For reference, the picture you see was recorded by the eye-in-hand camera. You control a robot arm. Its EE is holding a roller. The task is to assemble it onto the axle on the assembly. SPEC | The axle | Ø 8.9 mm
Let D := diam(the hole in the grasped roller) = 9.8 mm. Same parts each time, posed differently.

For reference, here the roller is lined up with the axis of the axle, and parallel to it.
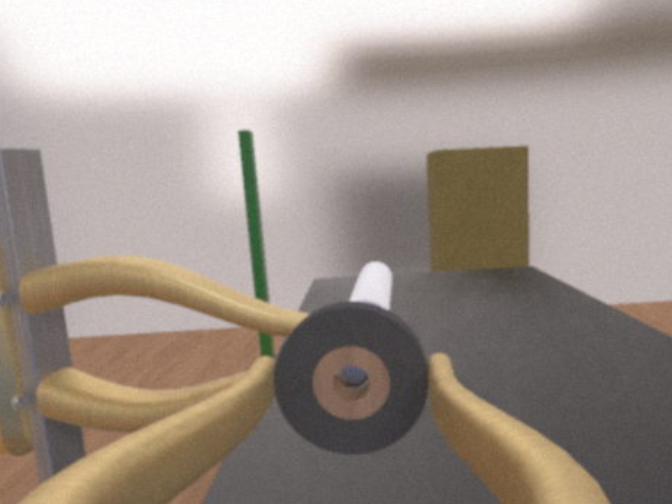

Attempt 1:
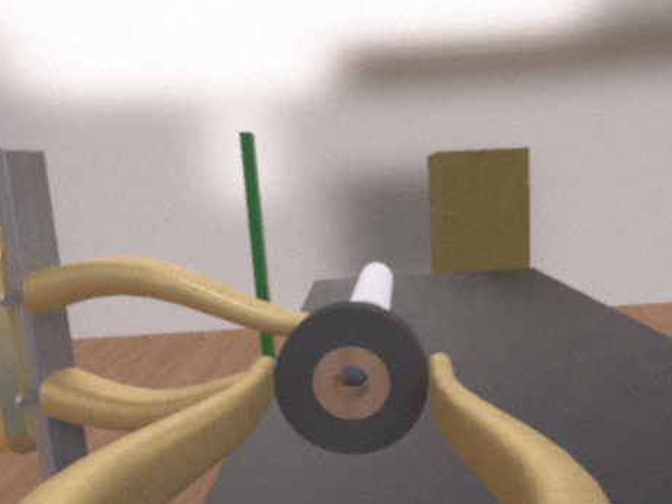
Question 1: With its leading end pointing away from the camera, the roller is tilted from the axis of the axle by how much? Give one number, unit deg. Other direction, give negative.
0

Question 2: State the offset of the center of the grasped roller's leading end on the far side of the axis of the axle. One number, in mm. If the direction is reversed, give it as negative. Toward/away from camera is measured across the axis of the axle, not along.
-0.3
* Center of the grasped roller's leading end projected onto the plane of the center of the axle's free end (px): (354, 370)
